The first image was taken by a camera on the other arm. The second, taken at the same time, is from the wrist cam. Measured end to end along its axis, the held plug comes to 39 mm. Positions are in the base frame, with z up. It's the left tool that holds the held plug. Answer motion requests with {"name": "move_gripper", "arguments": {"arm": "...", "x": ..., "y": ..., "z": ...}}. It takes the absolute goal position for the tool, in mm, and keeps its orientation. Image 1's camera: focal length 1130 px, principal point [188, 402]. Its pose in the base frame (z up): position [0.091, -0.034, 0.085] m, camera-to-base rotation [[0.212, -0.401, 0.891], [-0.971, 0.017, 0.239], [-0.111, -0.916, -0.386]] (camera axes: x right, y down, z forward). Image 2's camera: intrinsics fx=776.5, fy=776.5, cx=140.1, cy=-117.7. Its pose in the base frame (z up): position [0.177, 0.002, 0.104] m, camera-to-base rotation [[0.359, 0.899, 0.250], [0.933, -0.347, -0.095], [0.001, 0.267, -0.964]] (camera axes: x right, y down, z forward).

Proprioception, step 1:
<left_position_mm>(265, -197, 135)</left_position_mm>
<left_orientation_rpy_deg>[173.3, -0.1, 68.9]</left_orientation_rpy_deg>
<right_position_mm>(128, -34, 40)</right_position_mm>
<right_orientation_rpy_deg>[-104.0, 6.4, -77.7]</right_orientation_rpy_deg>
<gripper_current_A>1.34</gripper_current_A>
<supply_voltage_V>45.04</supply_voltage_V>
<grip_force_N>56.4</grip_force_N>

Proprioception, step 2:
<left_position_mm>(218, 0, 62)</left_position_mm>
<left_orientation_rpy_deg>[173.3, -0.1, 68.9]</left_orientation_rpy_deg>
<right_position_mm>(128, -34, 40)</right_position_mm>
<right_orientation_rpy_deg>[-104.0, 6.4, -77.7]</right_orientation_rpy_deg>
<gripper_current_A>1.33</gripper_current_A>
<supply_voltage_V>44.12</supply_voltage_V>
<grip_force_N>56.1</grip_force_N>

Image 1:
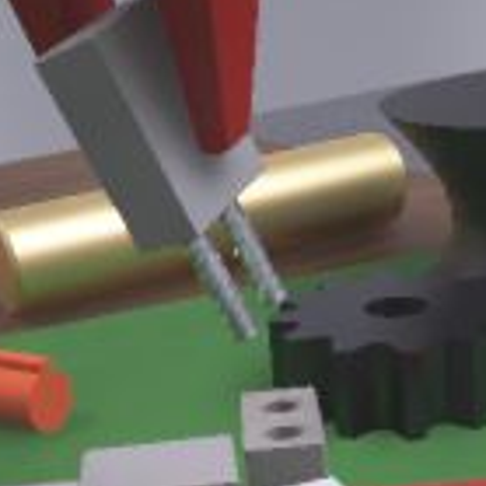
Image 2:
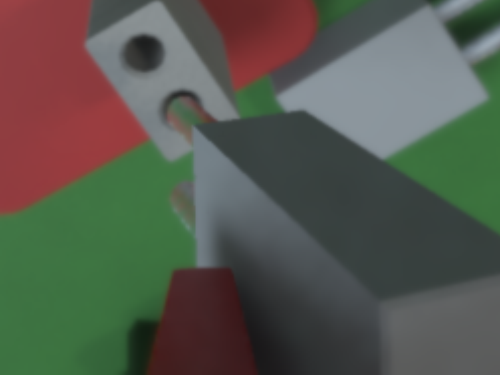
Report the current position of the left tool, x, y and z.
(218, 0, 62)

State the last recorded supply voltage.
44.12 V

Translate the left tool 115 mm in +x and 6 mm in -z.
{"name": "move_gripper", "arguments": {"arm": "left", "x": 333, "y": 0, "z": 56}}
